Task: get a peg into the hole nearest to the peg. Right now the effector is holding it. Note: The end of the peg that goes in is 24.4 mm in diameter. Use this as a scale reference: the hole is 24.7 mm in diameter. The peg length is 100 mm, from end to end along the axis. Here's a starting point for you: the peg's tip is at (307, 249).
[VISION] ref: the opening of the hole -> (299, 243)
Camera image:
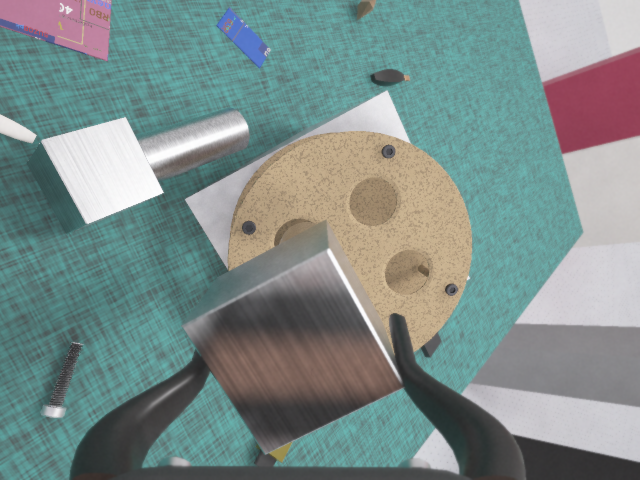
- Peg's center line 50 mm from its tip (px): (303, 285)
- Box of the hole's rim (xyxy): [274, 219, 323, 267]
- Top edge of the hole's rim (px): (298, 218)
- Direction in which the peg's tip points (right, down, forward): [0.00, -0.22, 0.98]

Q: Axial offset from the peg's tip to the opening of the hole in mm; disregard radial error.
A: Hard to tell from nearly end-on: probably 16 to 39 mm. A look from the side would settle it.
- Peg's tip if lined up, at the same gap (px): (306, 257)
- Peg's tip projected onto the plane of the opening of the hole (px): (299, 236)

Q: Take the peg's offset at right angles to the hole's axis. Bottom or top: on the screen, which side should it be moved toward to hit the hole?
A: bottom
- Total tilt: 9.8°
